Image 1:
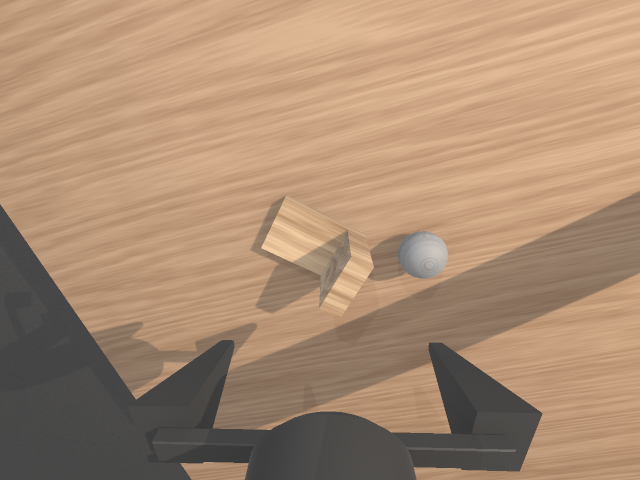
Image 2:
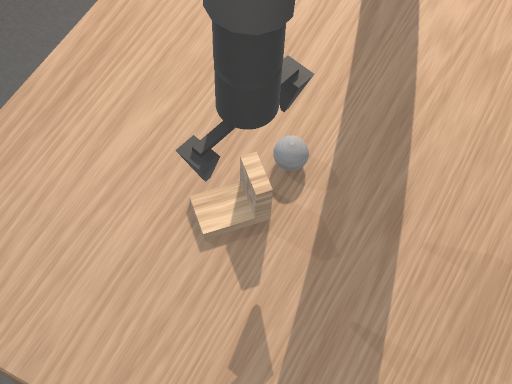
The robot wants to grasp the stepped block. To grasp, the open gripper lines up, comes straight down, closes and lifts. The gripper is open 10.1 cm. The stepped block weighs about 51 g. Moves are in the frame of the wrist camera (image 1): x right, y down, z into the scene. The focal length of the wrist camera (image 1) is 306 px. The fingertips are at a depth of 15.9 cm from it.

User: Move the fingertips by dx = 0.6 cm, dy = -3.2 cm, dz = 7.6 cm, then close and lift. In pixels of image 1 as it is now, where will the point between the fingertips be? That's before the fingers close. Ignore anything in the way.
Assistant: [334, 268]

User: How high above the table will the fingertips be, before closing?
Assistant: 3.8 cm

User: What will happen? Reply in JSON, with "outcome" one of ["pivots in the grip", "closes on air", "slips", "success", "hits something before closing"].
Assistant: {"outcome": "success"}
